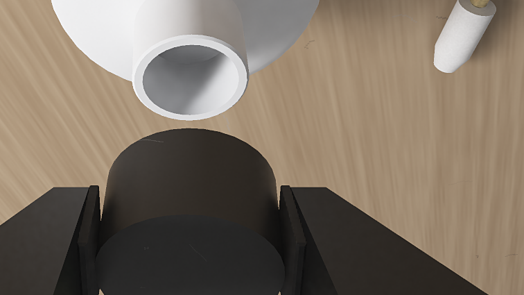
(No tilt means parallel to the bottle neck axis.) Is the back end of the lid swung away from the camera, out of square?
No
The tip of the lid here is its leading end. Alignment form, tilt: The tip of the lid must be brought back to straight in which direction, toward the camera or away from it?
The tip must be brought back 5.1° toward the camera.
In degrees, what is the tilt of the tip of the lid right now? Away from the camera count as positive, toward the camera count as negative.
+5.1°
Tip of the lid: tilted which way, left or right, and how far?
2.9° to the right
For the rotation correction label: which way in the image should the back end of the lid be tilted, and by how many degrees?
Right, 2.9°
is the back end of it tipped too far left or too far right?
left
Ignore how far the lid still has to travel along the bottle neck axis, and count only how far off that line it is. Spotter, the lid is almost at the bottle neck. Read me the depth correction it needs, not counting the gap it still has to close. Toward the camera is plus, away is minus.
-2.6 mm
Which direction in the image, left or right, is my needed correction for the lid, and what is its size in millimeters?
Right, 0.8 mm
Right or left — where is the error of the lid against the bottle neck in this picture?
Left
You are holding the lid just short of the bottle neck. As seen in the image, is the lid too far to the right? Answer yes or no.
No
